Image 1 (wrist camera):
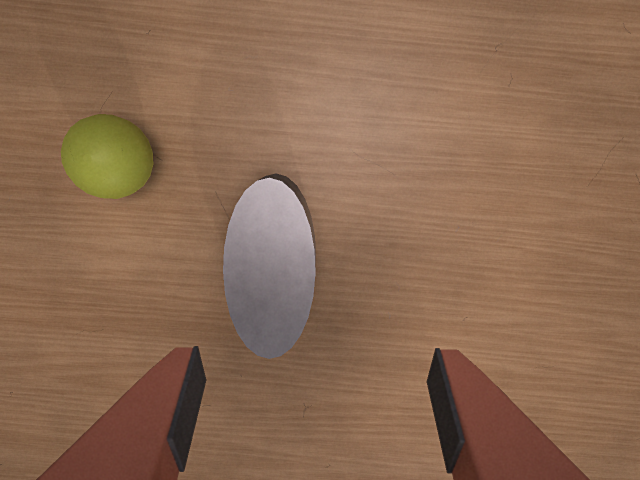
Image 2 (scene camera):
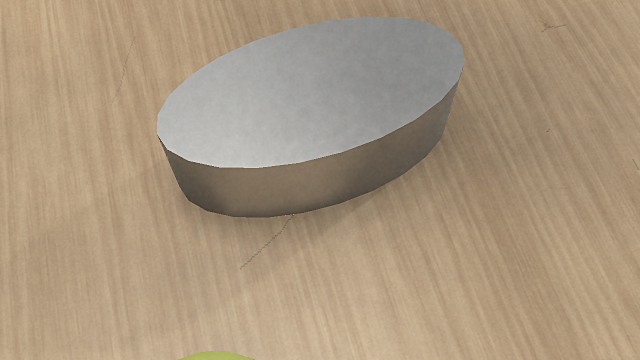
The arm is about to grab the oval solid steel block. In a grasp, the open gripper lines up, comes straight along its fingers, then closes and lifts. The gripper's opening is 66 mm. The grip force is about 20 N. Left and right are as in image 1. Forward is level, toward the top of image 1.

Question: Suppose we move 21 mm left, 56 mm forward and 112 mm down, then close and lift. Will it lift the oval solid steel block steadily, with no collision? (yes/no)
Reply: no

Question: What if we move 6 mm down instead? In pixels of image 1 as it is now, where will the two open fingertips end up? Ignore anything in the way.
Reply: (207, 353) and (425, 355)

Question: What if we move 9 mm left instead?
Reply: (172, 363) and (399, 365)

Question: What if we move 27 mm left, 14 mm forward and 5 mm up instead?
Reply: (94, 326) and (338, 328)

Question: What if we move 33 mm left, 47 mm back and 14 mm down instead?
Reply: (123, 469) and (315, 470)

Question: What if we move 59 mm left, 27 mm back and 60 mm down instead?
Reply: (107, 352) and (257, 353)

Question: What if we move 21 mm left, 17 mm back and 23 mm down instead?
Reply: (162, 377) and (351, 378)

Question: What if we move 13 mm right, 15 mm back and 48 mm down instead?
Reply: (268, 339) and (431, 340)

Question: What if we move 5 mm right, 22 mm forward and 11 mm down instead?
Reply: (225, 279) and (442, 281)
